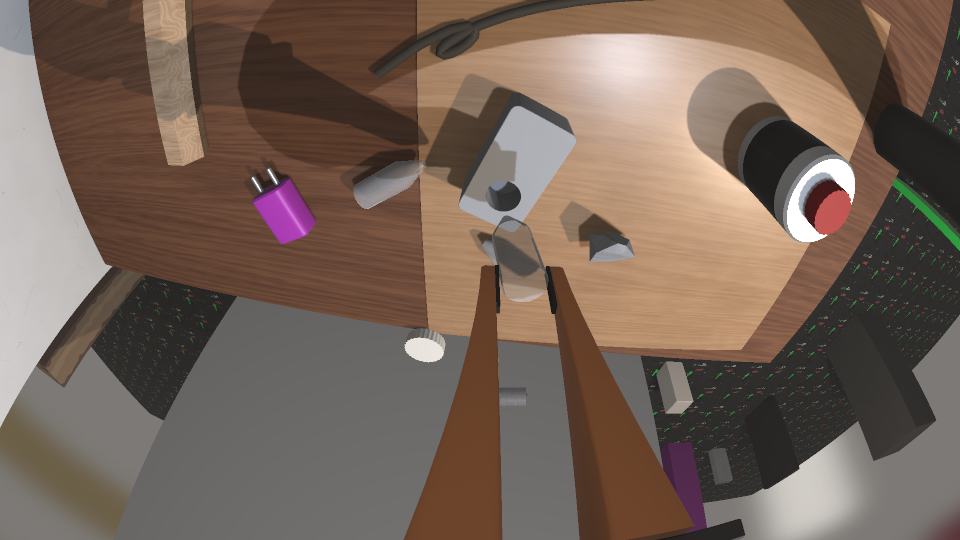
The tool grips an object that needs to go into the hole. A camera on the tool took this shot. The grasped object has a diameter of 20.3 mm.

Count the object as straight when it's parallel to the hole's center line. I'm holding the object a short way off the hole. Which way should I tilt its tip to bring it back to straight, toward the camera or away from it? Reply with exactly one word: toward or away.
toward
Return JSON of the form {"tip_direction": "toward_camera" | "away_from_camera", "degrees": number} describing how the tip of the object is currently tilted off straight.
{"tip_direction": "away_from_camera", "degrees": 2}
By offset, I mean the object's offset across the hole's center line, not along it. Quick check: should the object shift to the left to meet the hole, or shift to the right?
It should shift to the left.
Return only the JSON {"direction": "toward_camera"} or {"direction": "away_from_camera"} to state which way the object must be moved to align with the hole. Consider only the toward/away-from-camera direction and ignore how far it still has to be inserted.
{"direction": "away_from_camera"}
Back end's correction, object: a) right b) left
b
